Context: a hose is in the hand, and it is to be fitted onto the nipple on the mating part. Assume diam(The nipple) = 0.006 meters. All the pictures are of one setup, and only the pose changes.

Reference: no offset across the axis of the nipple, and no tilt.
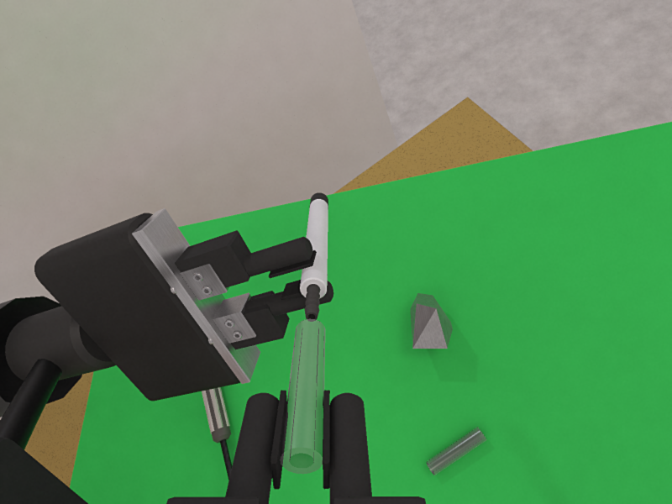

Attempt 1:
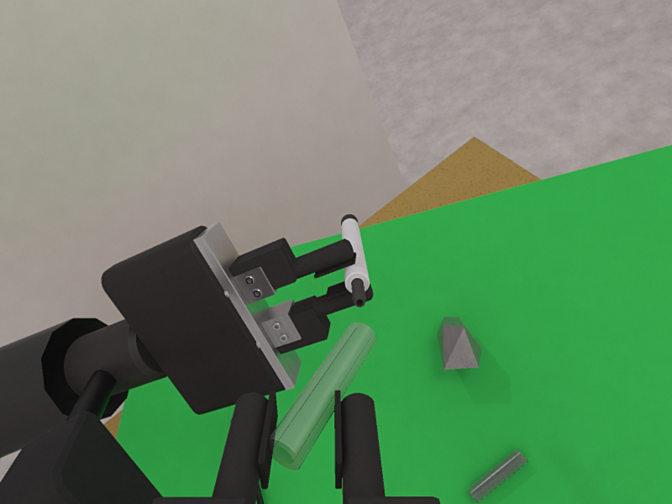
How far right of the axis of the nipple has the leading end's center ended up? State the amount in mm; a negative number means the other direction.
-1
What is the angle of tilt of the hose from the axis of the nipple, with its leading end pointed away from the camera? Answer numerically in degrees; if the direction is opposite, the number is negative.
-7
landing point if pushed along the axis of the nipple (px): (358, 299)

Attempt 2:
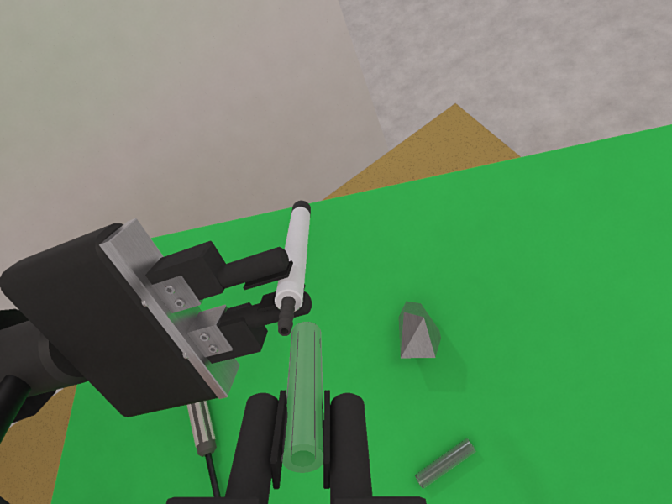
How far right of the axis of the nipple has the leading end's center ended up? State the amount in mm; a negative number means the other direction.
8
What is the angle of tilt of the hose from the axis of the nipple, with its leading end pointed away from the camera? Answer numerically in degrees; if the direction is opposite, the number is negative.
2
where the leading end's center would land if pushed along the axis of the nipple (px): (306, 332)

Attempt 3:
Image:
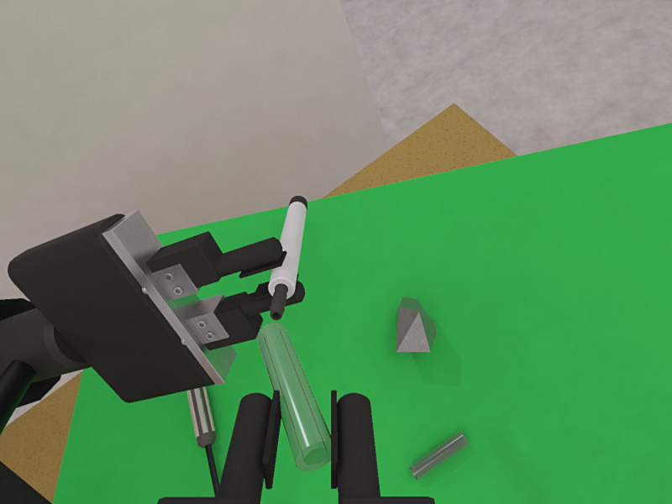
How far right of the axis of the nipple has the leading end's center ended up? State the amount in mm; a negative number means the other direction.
0
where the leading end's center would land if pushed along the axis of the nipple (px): (275, 315)
